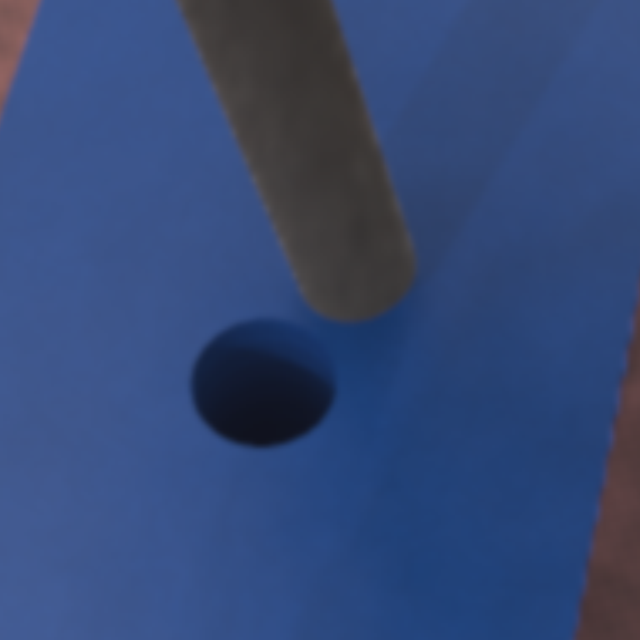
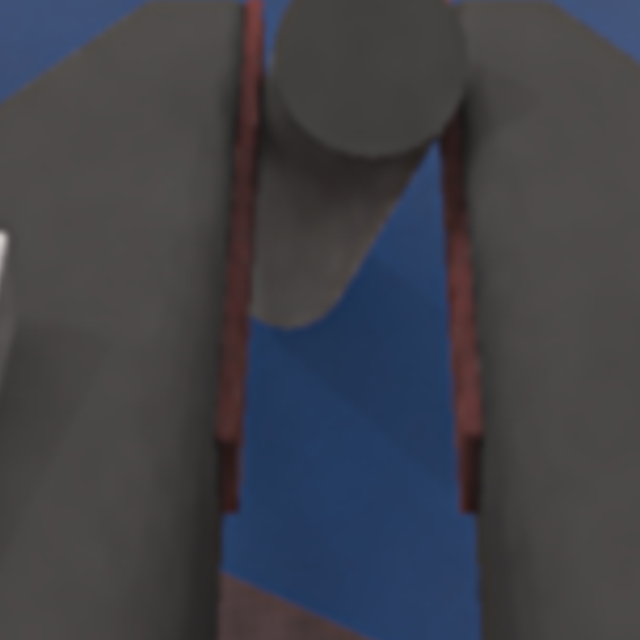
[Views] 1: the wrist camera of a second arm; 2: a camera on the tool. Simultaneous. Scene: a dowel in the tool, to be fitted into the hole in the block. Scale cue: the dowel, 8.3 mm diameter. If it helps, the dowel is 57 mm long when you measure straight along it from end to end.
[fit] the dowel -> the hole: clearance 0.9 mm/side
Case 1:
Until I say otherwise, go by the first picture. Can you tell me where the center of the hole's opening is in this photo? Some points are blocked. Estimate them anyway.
[263, 382]
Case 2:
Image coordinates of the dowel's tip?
[357, 270]
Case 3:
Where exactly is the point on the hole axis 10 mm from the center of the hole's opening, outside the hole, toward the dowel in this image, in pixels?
[250, 304]
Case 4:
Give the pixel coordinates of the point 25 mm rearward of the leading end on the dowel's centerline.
[265, 26]
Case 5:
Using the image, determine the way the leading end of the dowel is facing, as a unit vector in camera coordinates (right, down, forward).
[0.20, 0.42, 0.88]
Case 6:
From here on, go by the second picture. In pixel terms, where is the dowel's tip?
[288, 262]
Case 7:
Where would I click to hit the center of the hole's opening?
[194, 144]
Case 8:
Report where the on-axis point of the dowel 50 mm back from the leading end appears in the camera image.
[356, 91]
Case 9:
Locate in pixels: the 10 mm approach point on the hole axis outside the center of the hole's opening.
[186, 139]
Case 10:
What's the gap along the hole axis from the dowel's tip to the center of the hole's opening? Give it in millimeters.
1.4 mm
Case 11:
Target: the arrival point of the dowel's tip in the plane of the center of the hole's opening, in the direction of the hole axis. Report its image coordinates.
[288, 261]
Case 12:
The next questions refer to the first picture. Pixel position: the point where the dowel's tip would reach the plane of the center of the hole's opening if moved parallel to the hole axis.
[358, 281]
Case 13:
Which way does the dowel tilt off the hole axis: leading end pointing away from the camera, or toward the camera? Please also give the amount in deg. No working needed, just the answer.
toward, 3.5 deg
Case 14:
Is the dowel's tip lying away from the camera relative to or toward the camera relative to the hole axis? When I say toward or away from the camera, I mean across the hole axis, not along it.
away
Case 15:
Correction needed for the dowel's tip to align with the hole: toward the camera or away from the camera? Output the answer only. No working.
toward
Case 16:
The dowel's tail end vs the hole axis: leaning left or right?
left
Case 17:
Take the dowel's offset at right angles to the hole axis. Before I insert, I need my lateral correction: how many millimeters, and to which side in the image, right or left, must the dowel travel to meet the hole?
7.3 mm, left
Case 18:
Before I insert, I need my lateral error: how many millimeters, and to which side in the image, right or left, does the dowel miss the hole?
7.3 mm, right
